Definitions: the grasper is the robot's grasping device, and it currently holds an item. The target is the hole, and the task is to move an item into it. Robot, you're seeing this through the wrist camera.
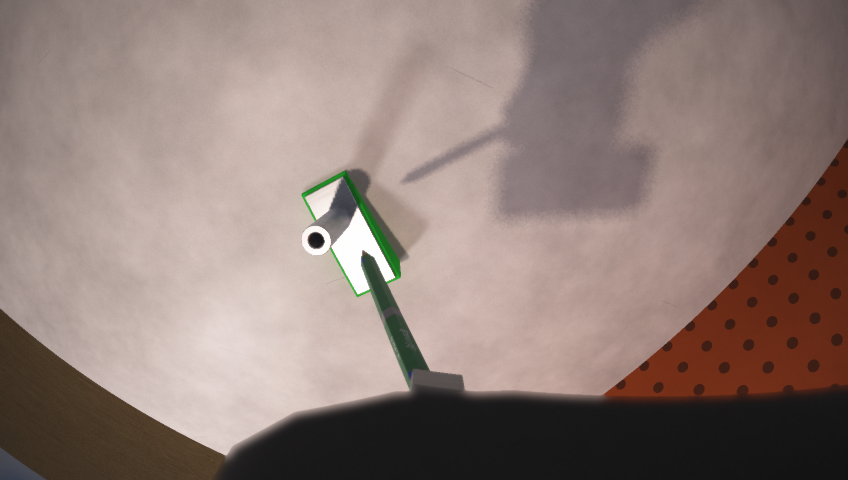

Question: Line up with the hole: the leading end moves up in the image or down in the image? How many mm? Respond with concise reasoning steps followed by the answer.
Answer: Leading end at (362, 250), hole at (315, 240)
Gap along the axis ≈ 1.8 mm
Pushed straight in, it lands at (363, 249)
Its miss has a component of 8.5 px down in the image
Scale that way ≈ 1.98 px/mm
Offset = 8.5 / 1.98 = 4.3 mm
So: up, 4.3 mm

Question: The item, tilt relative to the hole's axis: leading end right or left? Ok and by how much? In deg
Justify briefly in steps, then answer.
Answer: Leading end at (362, 250)
50 mm back along its center line: (383, 297)
If it were straight, that would be at (341, 288)
The difference has a component of 40.3 px right
At about 2.67 px/mm, that's 40.3 / 2.67 = 15.1 mm
Its tail end leans asin(15.1 / 50) = 18° that way, so its leading end points left
So: left, 18°

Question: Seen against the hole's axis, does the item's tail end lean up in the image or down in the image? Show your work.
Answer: Leading end at (362, 250)
50 mm back along its center line: (383, 297)
If it were straight, that would be at (341, 288)
The difference has a component of 11.2 px down in the image
At about 2.52 px/mm, that's 11.2 / 2.52 = 4.4 mm
Its tail end leans asin(4.4 / 50) = 5° that way, so its leading end points up in the image
So: down
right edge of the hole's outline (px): (323, 240)
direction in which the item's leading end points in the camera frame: [-0.30, -0.33, 0.89]
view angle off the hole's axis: 22°
